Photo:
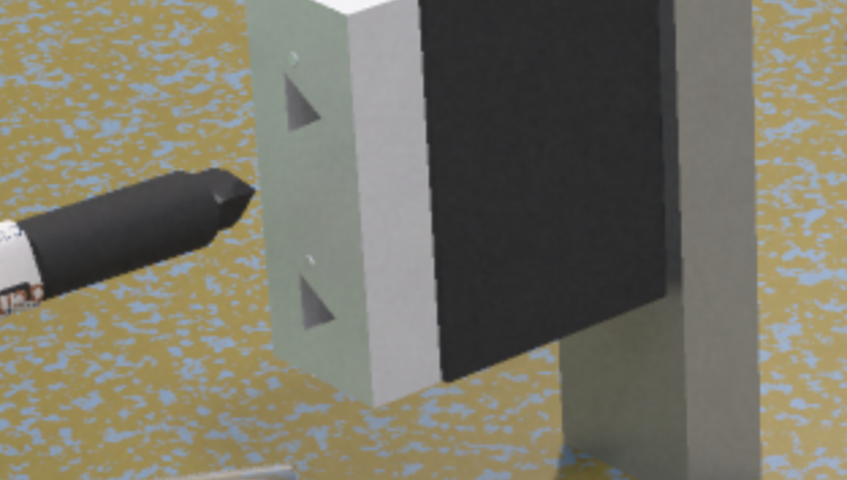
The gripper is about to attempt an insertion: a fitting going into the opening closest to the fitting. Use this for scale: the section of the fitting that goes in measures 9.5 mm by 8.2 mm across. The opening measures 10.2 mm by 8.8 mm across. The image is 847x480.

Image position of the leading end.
(241, 192)

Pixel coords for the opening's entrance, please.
(297, 107)

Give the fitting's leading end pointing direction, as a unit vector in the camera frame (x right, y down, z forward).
[0.73, -0.32, 0.61]

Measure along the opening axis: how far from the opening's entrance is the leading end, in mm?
10.4 mm

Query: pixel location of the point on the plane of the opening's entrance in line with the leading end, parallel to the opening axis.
(297, 173)

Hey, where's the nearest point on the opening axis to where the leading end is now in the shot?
(242, 126)

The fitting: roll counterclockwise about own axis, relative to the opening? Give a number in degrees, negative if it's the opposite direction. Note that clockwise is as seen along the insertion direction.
24

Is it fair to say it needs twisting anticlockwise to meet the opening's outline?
No

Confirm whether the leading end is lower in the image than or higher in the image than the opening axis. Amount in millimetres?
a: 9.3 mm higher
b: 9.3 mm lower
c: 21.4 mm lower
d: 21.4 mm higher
b

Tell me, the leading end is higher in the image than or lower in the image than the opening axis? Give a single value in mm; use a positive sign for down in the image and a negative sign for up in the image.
9.3

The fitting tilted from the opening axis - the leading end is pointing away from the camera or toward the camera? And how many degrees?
Away, 1°

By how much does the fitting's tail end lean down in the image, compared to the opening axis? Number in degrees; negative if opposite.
-1

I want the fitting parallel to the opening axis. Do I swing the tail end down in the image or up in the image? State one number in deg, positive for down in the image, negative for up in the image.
1

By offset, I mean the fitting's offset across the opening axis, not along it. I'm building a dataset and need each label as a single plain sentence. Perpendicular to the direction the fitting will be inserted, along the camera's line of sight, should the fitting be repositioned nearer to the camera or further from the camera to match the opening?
It should be repositioned nearer to the camera.

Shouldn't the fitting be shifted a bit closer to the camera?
Yes

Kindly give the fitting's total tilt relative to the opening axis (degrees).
1°
